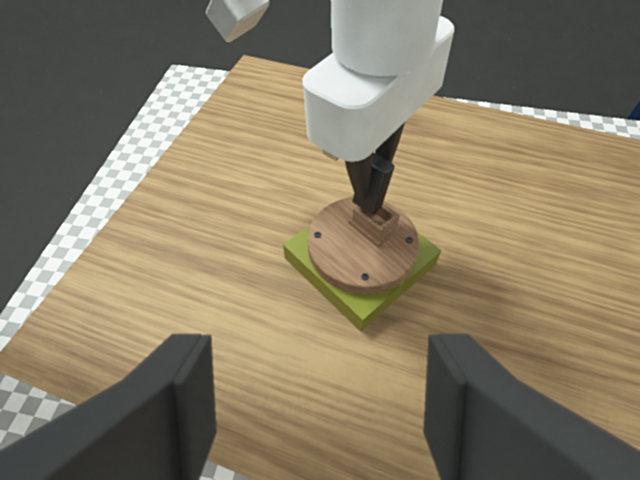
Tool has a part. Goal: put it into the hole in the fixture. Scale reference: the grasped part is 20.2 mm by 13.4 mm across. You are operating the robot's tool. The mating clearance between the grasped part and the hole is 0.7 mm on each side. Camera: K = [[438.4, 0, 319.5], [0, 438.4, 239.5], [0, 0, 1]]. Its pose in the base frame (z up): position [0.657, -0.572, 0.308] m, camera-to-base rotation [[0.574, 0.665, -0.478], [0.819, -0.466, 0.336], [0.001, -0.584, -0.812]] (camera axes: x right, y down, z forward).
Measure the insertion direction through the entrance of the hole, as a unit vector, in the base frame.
[0.00, 0.00, -1.00]

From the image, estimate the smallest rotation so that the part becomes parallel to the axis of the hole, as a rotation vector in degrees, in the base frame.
[10, 1, 0]

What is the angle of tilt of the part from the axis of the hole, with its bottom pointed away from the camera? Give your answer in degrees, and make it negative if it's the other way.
-9

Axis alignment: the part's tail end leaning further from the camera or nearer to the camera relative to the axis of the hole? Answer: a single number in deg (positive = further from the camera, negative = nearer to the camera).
9

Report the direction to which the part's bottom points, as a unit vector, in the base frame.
[0.03, -0.18, -0.98]

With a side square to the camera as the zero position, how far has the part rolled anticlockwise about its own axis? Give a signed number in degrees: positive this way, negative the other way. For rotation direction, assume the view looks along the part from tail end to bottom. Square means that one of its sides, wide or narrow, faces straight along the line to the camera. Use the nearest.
-25

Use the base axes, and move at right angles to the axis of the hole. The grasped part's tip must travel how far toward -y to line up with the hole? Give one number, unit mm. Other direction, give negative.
-6

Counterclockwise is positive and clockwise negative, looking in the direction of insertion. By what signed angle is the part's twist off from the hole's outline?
+7°

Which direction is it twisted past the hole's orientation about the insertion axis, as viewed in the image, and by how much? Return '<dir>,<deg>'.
counterclockwise,7

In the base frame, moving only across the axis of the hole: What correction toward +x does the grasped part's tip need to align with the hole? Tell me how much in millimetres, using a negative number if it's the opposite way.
5

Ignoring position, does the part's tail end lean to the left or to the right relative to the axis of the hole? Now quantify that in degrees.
Right, 6°

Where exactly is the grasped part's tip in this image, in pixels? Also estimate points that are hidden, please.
(366, 204)

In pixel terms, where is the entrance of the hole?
(376, 211)

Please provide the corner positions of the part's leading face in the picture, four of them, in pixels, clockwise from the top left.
(352, 202), (361, 195), (381, 207), (372, 215)

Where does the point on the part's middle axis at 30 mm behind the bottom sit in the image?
(375, 173)

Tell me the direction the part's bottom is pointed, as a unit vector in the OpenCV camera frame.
[-0.13, 0.68, 0.72]

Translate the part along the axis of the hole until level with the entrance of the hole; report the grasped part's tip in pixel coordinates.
(365, 211)
